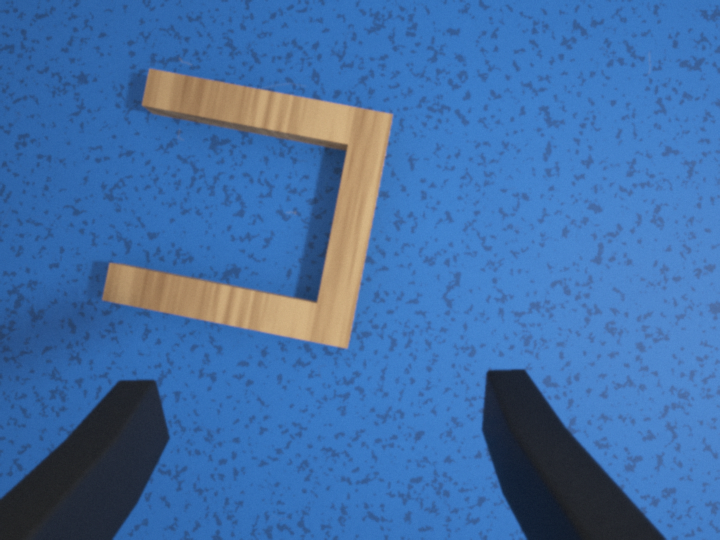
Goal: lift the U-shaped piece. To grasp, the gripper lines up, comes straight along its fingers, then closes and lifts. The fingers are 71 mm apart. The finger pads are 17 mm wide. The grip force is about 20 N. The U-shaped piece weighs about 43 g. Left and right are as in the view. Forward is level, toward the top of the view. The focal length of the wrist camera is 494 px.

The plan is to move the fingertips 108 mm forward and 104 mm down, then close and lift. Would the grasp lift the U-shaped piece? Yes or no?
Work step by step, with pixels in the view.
Open fingertips: (263, 98) and (426, 92)
Their height above the table: 32 mm
Way in: clear.
Between the pads: nothing. They close 18 mm short of it.
Answer: No

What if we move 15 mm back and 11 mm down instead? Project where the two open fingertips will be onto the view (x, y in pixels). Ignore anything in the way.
(181, 462) and (473, 455)

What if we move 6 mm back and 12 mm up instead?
(138, 458) and (498, 449)

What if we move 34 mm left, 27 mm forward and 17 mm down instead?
(61, 288) and (335, 279)

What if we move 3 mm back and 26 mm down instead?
(203, 396) and (461, 389)
